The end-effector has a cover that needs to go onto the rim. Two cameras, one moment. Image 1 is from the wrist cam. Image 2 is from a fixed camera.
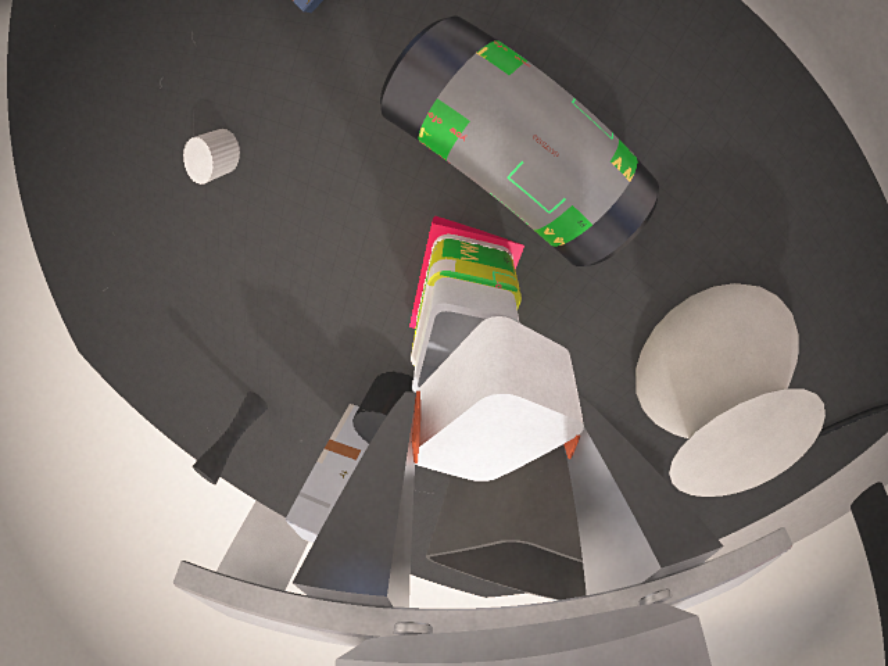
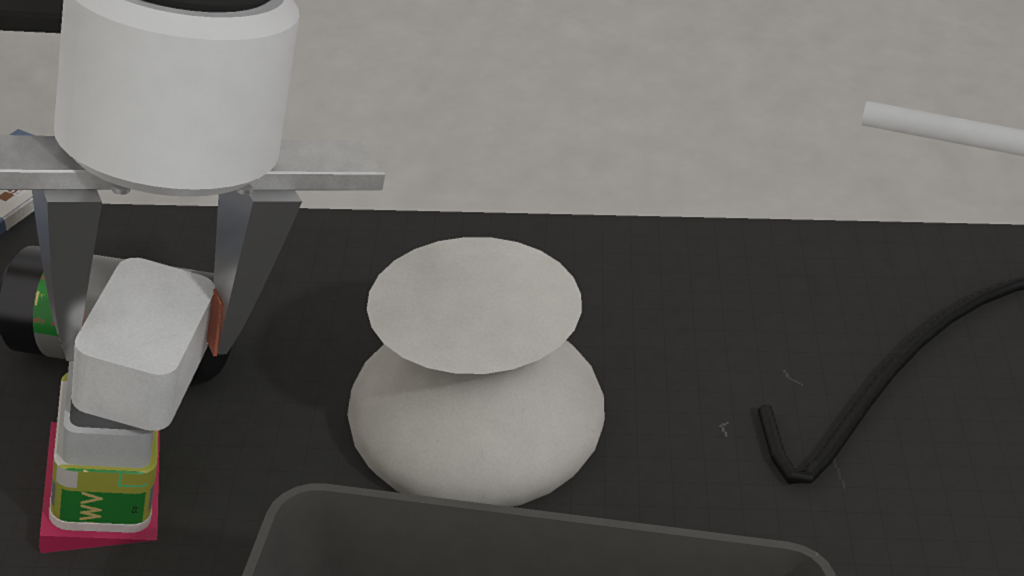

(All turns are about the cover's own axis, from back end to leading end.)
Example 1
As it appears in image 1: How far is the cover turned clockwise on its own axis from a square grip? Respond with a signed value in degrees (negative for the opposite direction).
30.1

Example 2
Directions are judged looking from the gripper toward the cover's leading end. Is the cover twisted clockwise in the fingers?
yes
